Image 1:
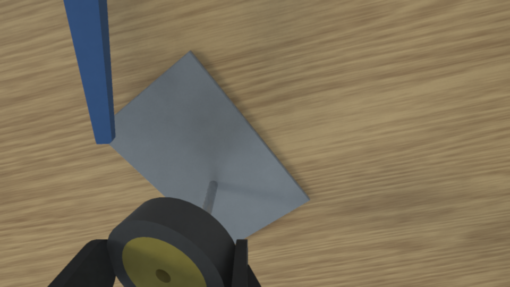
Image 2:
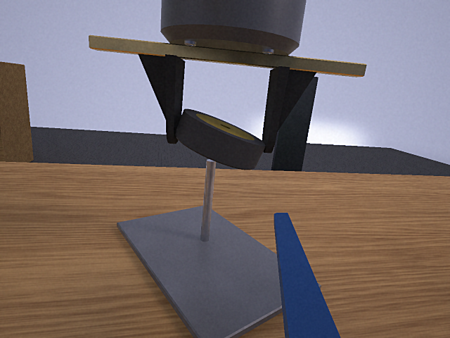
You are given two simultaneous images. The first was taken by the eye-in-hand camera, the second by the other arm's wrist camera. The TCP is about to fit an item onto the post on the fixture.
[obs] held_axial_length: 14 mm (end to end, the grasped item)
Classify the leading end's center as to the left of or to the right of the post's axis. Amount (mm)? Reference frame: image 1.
5.2 mm left

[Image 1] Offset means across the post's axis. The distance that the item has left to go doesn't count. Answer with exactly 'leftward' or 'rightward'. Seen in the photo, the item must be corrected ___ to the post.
rightward

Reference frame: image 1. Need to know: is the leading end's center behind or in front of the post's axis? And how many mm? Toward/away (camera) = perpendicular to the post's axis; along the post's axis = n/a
9.5 mm in front

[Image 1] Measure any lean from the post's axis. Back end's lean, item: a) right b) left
b

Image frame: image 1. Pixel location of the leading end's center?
[184, 246]

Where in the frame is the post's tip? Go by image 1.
[196, 250]

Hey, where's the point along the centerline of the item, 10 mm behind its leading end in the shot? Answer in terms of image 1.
[169, 267]

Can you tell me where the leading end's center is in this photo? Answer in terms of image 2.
[215, 150]

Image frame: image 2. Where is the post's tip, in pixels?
[211, 160]

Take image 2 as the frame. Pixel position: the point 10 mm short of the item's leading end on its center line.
[222, 133]

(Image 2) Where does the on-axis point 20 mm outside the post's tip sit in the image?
[214, 126]

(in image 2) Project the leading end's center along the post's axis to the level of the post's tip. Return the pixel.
[214, 165]

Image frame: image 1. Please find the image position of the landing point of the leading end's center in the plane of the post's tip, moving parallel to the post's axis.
[189, 231]
